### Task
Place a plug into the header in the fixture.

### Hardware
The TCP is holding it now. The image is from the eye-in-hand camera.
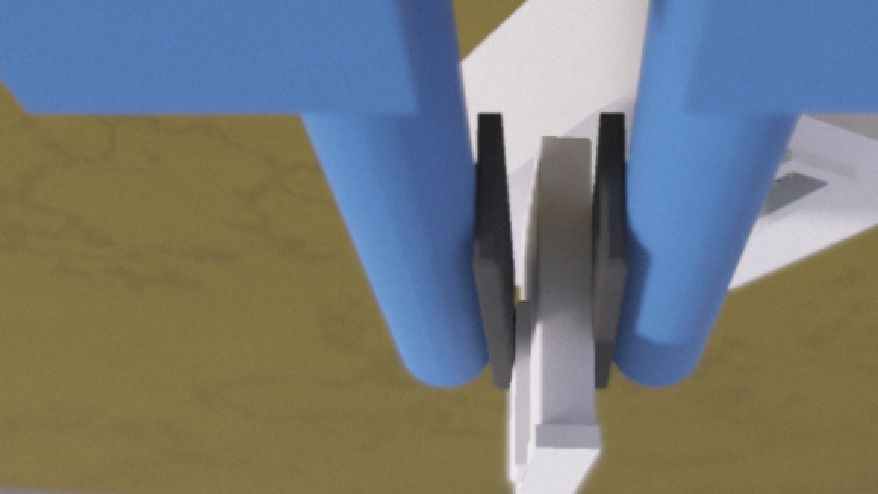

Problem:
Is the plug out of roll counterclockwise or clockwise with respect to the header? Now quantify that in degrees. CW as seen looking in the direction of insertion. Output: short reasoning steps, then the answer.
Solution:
Across its leading end, its midline runs from x=529, y=187 to x=578, y=189
Matched to the header, that would run from x=532, y=182 to x=574, y=193
So it's rolled about 27° counterclockwise
Final answer: Counterclockwise, 27 deg
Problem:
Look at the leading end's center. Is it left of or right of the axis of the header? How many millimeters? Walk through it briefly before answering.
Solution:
Leading end at x=553, y=188, header at x=738, y=215
Gap along the axis ≈ 2.8 mm
Pushed straight in, it lands at x=553, y=163
Its miss has a component of 182.2 px left
Scale that way ≈ 9.3 px/mm
Offset = 182.2 / 9.3 = 19.6 mm
Final answer: Left, 19.6 mm
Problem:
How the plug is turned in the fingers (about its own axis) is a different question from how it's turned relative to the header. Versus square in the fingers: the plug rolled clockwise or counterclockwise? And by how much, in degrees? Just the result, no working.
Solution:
Clockwise, 5 deg
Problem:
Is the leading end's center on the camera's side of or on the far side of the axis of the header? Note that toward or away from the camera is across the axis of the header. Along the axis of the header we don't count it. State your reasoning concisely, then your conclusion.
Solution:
Leading end at x=553, y=188, header at x=738, y=215
Gap along the axis ≈ 2.8 mm
Pushed straight in, it lands at x=553, y=163
Its miss has a component of 59.3 px towards the camera
Scale that way ≈ 3.9 px/mm
Offset = 59.3 / 3.9 = 15.2 mm
Final answer: Camera's side
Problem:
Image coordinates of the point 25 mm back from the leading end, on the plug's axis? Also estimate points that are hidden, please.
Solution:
x=554, y=428
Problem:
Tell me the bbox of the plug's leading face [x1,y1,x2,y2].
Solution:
[521, 134, 592, 232]
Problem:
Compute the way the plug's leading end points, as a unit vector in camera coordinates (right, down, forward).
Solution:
[0.00, -0.94, 0.33]
